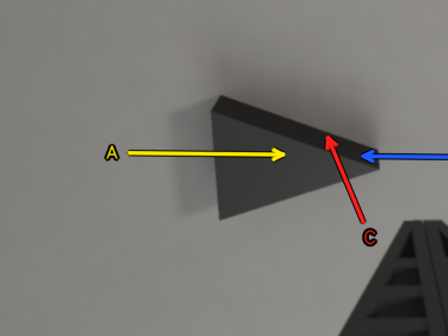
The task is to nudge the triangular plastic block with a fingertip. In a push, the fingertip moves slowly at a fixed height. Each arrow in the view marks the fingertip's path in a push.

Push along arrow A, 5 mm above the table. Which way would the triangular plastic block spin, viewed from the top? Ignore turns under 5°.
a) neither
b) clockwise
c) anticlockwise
a
